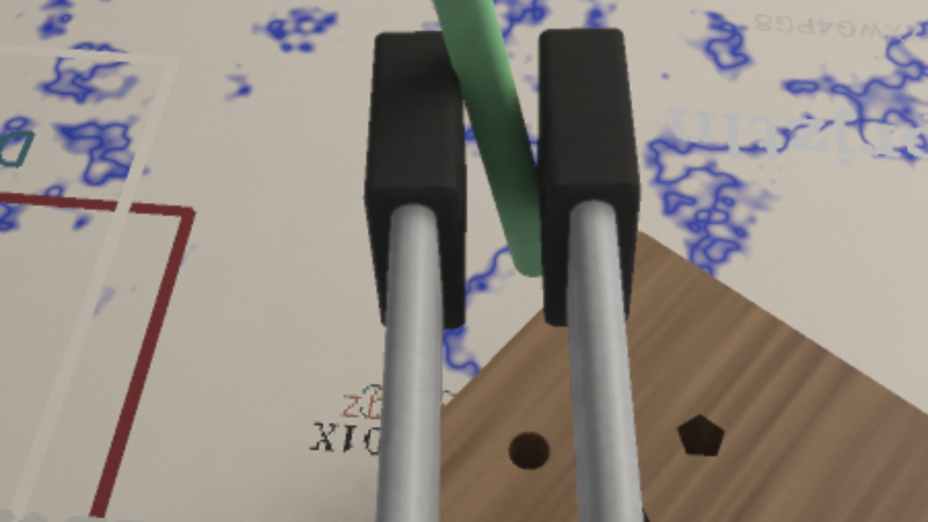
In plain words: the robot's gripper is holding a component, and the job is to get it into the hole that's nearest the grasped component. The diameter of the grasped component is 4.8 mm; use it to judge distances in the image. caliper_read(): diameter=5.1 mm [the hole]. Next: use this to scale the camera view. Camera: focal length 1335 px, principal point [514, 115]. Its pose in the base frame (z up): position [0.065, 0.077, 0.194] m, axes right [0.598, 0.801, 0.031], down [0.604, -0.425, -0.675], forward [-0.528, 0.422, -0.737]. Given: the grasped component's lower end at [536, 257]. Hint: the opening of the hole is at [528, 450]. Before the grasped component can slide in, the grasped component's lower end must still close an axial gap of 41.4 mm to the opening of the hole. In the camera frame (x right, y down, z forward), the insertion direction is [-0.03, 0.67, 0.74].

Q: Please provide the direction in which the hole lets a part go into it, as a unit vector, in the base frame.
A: [0.00, 0.00, -1.00]

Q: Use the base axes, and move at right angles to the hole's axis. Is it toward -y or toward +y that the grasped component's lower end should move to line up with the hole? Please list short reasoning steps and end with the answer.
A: Move to the right ≈ 0.8 mm, along [0.66, 0.76, 0.00]
Move away from the viewer ≈ 0.4 mm, along [-0.76, 0.66, 0.00]
y: 0.8 × 0.76 + 0.4 × 0.66 = 0.9 mm
So: +y

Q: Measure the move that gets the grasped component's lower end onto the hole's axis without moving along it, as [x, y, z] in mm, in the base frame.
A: [0.2, 0.9, 0.0]

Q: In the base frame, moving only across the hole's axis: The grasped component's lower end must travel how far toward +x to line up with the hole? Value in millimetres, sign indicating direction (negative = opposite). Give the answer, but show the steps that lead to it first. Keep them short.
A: Move to the right ≈ 0.8 mm, along [0.66, 0.76, 0.00]
Move away from the viewer ≈ 0.4 mm, along [-0.76, 0.66, 0.00]
x: 0.8 × 0.66 + 0.4 × -0.76 = 0.2 mm
So: 0.2

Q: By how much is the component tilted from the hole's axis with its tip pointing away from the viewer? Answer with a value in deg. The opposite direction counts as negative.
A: 1

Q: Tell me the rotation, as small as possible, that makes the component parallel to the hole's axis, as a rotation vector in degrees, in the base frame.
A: [-10, 7, 0]

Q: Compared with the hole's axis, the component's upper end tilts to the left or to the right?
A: left

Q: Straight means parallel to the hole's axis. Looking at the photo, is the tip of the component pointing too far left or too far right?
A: It's pointing too far right.

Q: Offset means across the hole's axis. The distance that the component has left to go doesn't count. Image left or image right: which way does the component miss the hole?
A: Image left

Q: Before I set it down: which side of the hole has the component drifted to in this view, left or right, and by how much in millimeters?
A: Left, 0.8 millimeters
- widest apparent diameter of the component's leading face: 47 px
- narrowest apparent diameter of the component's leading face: 37 px
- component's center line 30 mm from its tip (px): [478, 56]
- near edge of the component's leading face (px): [534, 277]
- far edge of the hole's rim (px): [530, 432]
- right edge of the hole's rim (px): [548, 452]
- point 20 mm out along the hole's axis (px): [535, 365]
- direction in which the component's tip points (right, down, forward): [0.18, 0.66, 0.73]
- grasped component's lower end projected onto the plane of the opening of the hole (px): [522, 453]
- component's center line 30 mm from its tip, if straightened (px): [551, 52]
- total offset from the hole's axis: 0.9 mm
